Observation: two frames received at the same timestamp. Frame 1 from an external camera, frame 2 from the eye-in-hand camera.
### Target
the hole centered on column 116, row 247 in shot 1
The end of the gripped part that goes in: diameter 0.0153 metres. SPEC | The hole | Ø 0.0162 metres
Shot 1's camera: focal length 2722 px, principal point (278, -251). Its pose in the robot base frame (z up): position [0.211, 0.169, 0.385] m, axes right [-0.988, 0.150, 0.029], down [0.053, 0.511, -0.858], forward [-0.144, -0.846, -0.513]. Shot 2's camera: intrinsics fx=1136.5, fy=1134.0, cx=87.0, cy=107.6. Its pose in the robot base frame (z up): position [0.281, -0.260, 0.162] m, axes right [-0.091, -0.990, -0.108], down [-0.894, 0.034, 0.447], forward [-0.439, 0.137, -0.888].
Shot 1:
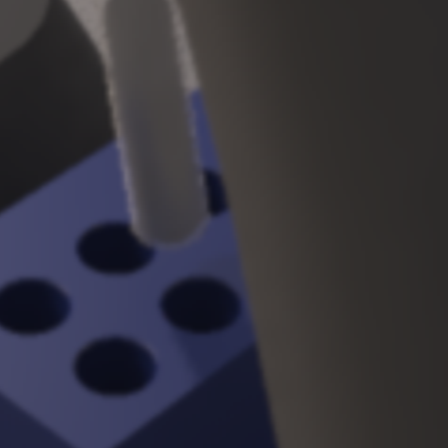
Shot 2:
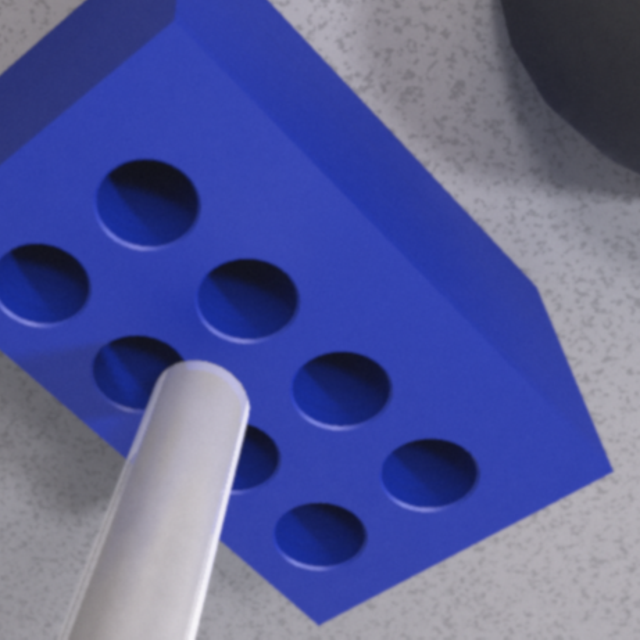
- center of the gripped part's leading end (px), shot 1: (171, 223)
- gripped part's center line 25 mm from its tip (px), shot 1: (158, 140)
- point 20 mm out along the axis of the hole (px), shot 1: (116, 171)
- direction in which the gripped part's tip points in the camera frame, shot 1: [0.08, 0.76, 0.65]
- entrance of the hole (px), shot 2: (247, 301)
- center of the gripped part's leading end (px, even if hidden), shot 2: (201, 399)
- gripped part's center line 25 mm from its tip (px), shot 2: (170, 499)
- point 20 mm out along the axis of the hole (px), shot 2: (249, 382)
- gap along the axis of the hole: 11.8 mm
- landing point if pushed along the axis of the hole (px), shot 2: (203, 352)
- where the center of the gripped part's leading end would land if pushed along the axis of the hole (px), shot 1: (170, 268)

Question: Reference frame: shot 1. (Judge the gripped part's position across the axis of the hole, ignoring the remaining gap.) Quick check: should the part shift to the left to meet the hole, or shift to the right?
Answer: It should shift to the left.

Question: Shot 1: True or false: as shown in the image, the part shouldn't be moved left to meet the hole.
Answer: False

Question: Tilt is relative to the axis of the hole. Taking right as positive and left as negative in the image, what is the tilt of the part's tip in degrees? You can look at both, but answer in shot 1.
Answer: 7°

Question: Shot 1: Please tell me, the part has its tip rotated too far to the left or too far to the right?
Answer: Too far to the right.

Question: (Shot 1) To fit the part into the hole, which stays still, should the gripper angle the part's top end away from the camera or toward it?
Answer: Angle the top end 9 degrees away from the camera.

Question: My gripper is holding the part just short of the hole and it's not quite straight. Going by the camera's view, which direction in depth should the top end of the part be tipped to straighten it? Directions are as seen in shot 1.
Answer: Away from the camera

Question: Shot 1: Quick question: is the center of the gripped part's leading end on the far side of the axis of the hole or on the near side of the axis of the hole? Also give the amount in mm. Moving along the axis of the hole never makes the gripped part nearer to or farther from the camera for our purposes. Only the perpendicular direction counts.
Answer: 6.5 mm to the near side

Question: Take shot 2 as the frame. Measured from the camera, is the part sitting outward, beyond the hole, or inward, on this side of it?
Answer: Outward

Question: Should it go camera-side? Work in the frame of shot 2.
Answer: Yes.
